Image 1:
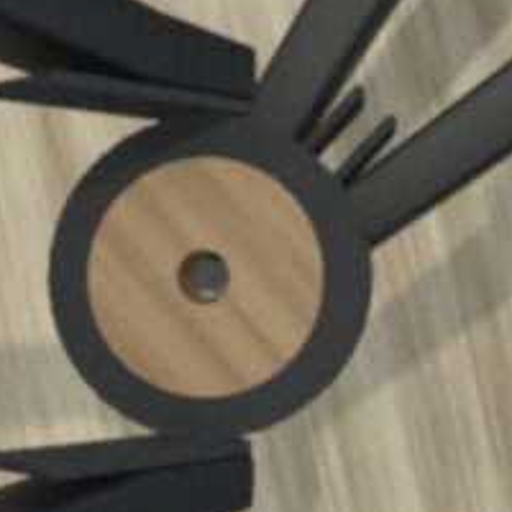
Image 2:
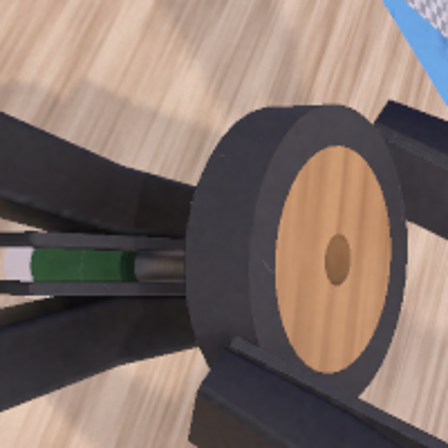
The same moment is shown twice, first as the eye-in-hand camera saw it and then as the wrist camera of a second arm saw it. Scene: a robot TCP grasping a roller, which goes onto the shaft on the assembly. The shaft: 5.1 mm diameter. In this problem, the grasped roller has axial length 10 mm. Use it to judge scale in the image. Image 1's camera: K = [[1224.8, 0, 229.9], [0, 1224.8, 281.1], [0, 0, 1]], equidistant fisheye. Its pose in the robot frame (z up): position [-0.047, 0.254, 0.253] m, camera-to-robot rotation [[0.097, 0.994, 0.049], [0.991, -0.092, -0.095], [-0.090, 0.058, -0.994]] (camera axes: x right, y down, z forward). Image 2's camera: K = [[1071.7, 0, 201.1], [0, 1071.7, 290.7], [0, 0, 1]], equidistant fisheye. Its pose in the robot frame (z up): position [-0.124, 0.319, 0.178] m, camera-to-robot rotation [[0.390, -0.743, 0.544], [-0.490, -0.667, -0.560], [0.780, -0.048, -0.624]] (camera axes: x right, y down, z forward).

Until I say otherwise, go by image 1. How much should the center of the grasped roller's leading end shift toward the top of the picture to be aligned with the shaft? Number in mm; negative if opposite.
-0.1
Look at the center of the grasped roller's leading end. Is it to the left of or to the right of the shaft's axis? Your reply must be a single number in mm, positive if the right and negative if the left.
2.4
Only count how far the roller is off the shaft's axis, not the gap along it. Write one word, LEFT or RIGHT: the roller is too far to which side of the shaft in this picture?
RIGHT
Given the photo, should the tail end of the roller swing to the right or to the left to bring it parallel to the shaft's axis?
right
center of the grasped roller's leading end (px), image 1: (219, 277)
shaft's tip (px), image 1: (203, 278)
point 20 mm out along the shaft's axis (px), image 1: (176, 277)
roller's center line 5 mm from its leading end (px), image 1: (211, 277)
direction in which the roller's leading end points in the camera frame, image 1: [0.19, 0.00, 0.98]
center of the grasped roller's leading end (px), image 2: (273, 256)
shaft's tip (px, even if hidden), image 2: (266, 269)
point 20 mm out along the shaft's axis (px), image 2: (396, 271)
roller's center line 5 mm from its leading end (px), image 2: (305, 258)
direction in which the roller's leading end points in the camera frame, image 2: [-0.79, -0.06, 0.61]
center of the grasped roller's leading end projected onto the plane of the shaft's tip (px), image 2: (259, 256)
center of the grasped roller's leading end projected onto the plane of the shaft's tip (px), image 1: (221, 277)
